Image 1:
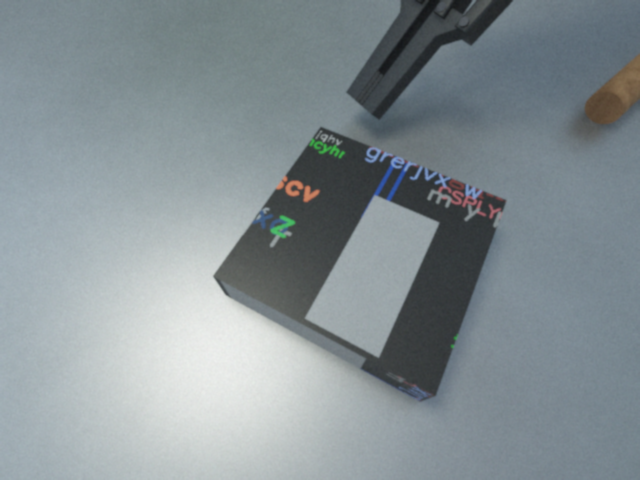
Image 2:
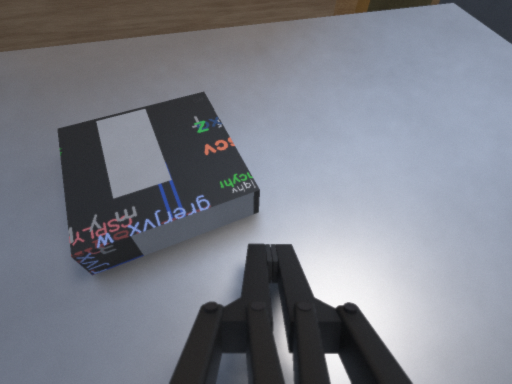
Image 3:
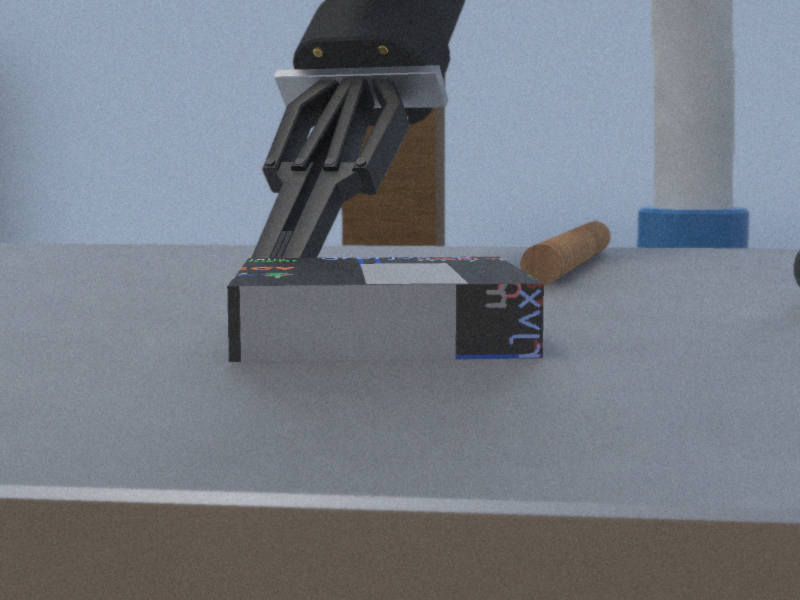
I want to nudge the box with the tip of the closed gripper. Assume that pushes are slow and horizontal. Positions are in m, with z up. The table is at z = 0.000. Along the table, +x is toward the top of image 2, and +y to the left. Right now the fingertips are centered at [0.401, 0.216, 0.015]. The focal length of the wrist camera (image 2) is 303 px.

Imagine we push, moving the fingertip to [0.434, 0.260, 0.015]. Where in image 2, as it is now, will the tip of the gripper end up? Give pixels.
[192, 200]

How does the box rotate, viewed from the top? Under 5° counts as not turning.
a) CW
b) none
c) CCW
b
